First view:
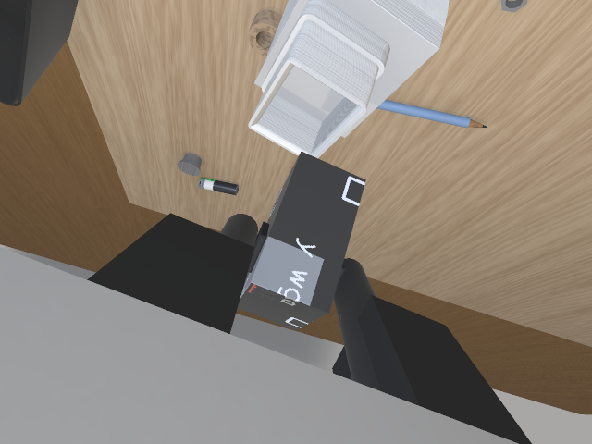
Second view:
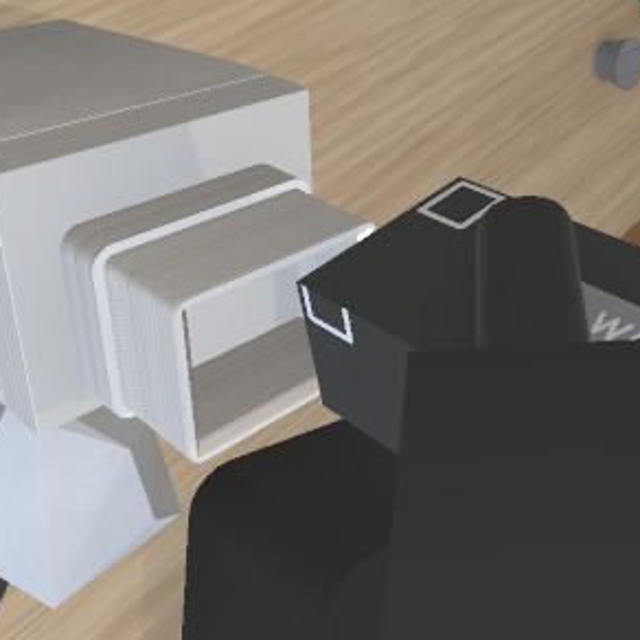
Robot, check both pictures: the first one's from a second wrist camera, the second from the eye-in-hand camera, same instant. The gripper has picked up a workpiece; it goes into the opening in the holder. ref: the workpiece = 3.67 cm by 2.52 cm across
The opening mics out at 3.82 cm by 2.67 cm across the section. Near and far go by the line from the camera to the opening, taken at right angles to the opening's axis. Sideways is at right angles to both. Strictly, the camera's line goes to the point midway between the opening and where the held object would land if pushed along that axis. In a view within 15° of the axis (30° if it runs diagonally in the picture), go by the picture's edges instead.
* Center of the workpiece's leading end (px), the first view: x=317, y=189
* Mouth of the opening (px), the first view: x=302, y=118
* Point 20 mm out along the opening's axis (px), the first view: x=286, y=157
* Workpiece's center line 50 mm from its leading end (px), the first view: x=276, y=308
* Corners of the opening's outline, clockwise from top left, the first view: x=292, y=69, x=356, y=109, x=309, y=157, x=255, y=126
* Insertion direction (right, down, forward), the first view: [0.30, -0.84, 0.45]
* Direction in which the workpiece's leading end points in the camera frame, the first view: [0.30, -0.84, 0.45]
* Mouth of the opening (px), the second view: x=288, y=337
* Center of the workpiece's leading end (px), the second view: x=392, y=286
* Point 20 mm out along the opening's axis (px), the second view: x=362, y=382
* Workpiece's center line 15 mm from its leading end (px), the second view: x=458, y=320
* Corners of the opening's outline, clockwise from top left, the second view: x=193, y=315, x=364, y=239, x=365, y=355, x=206, y=444
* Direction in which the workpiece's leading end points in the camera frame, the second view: [-0.75, -0.30, 0.58]
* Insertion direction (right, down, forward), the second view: [-0.75, -0.30, 0.58]
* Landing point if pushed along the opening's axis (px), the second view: x=309, y=244
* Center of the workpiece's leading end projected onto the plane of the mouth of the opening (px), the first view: x=331, y=147

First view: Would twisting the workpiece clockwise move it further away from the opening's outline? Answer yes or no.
No

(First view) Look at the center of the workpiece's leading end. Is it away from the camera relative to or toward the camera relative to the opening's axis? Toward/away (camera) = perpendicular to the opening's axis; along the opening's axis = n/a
Away

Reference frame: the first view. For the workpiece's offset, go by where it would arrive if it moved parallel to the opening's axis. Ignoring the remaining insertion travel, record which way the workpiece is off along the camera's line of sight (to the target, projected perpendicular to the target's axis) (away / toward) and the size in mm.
Away, 10.0 mm
